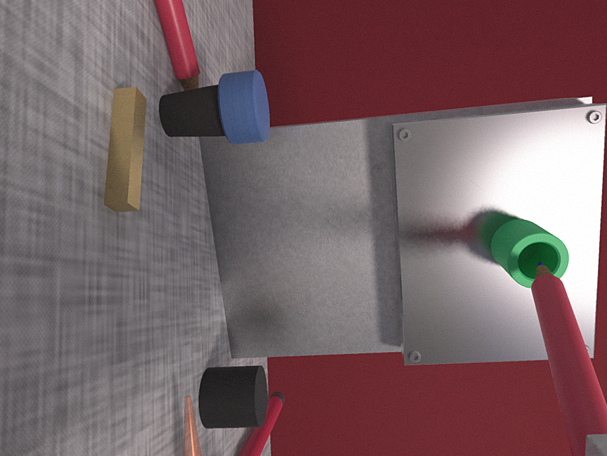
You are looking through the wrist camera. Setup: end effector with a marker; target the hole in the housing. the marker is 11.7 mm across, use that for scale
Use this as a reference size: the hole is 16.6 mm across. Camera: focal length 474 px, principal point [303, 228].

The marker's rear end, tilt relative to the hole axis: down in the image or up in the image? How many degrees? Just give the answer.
Down, 13°

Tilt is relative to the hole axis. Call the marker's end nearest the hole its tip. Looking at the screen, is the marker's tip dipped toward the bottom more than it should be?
No

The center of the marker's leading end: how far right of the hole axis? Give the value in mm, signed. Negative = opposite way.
0.5

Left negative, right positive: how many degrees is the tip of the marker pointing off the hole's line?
10°
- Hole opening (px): [538, 261]
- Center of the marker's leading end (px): [539, 262]
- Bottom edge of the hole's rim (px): [536, 279]
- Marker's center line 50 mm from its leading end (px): [562, 338]

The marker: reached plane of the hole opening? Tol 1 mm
Yes
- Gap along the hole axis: 0.3 mm
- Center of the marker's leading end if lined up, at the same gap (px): [538, 261]
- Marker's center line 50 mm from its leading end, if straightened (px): [599, 311]
